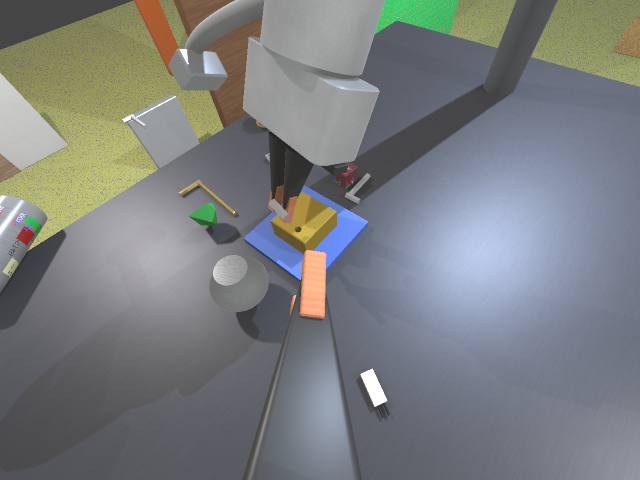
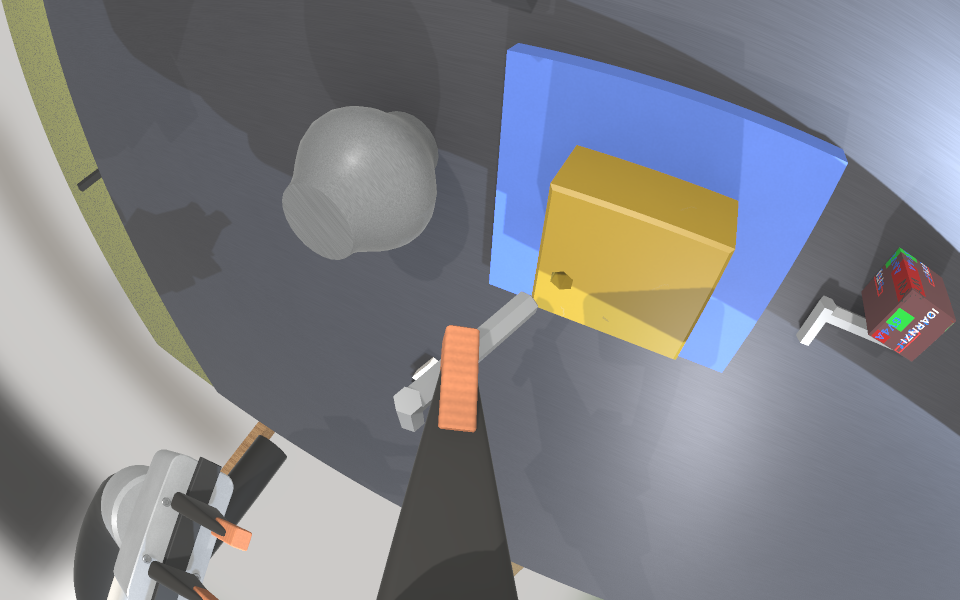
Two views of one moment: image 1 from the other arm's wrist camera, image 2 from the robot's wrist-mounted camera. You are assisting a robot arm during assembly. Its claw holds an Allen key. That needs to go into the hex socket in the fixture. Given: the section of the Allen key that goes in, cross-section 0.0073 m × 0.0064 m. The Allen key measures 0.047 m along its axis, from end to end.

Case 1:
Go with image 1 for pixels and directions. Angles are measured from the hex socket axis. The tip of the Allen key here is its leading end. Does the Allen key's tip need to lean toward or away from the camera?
It needs to lean toward the camera.

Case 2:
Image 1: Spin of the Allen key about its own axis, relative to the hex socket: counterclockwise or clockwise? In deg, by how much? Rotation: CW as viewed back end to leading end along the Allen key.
Clockwise, 10 degrees

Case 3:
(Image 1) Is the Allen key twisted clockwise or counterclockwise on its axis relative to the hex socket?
Clockwise

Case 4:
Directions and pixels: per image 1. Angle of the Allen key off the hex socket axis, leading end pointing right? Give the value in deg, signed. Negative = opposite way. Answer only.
11

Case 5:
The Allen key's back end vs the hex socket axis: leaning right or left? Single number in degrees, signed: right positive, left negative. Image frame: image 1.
-11
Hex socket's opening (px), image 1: [298, 229]
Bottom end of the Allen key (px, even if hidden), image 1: [289, 220]
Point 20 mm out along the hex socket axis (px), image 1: [295, 217]
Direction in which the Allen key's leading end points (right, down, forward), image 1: [0.16, 0.20, 0.97]
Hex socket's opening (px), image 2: [561, 280]
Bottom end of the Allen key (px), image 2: [529, 301]
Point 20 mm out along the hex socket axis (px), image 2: [537, 326]
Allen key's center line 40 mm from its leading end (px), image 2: [419, 396]
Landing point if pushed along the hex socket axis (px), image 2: [549, 264]
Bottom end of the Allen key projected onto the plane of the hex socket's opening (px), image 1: [291, 230]

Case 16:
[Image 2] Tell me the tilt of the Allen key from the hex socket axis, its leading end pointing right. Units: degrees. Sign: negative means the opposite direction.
18

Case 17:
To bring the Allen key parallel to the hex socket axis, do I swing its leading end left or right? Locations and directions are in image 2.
Left
